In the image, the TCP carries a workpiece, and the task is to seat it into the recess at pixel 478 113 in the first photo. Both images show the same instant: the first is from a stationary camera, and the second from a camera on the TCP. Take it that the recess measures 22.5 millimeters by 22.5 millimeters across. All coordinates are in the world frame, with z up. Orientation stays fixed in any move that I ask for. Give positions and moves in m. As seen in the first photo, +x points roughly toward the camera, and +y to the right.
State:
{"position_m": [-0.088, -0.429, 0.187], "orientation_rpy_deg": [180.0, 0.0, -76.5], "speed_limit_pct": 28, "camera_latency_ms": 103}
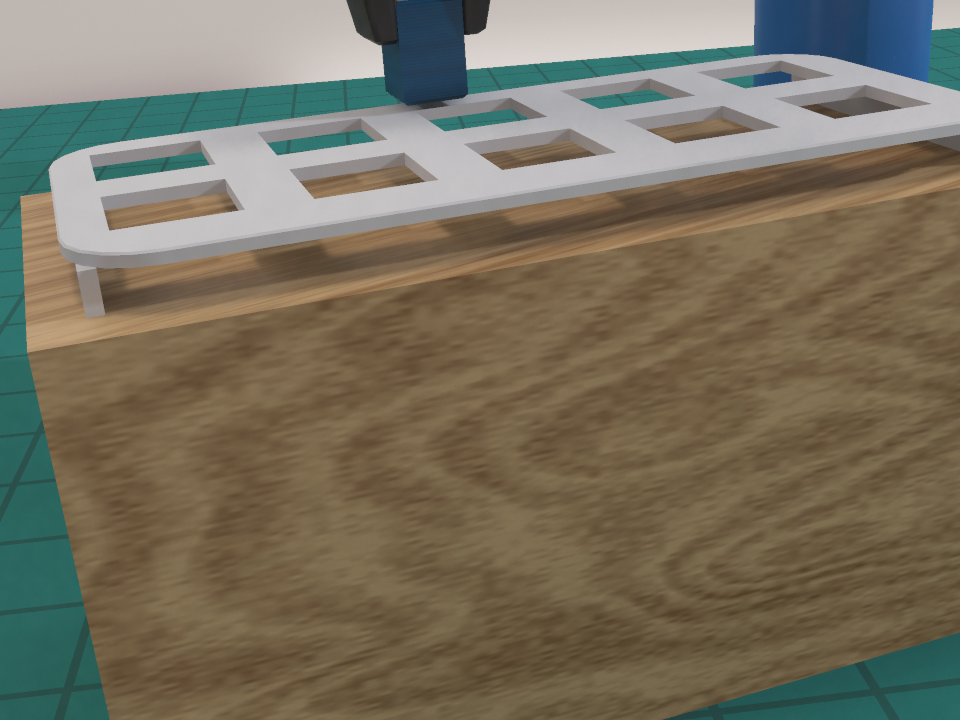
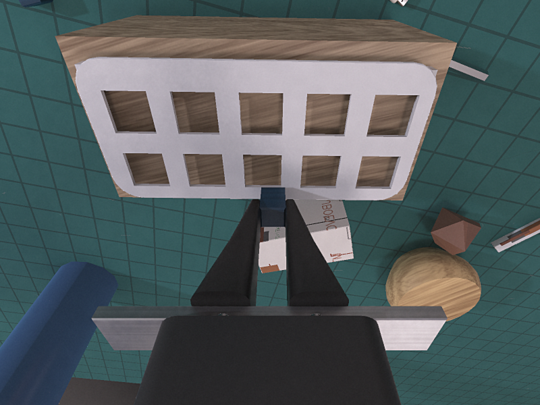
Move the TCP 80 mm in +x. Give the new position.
[-0.008, -0.429, 0.187]

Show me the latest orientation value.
[180.0, 0.0, -76.5]

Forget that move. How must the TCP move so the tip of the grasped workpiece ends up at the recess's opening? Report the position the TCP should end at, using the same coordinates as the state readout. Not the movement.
[-0.073, -0.419, 0.186]
